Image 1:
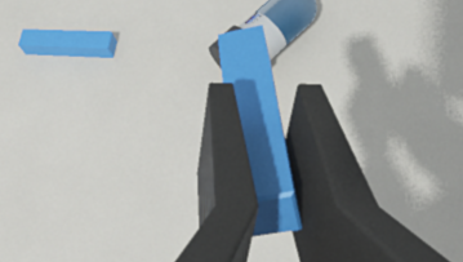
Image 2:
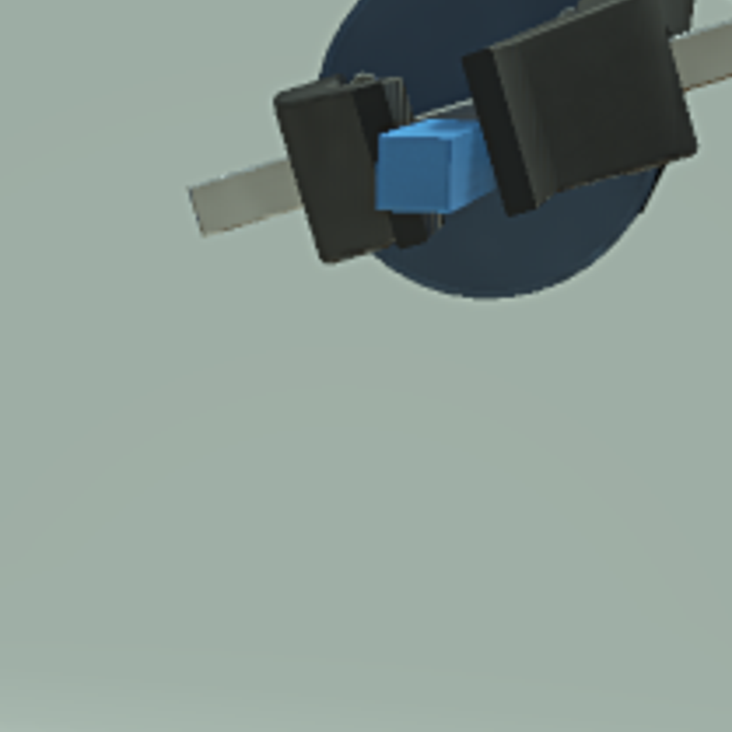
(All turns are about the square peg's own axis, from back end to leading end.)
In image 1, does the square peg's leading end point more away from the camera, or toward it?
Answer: Away
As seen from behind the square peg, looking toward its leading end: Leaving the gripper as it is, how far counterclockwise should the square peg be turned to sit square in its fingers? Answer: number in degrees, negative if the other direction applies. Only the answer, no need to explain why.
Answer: -19
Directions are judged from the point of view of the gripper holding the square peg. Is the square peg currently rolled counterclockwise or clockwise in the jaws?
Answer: Counterclockwise
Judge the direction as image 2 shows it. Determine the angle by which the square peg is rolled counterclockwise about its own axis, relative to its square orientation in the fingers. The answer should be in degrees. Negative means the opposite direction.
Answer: -19
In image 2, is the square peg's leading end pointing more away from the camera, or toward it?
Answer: Toward
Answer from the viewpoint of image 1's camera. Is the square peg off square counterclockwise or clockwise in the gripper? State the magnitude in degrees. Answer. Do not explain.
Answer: Counterclockwise, 19°
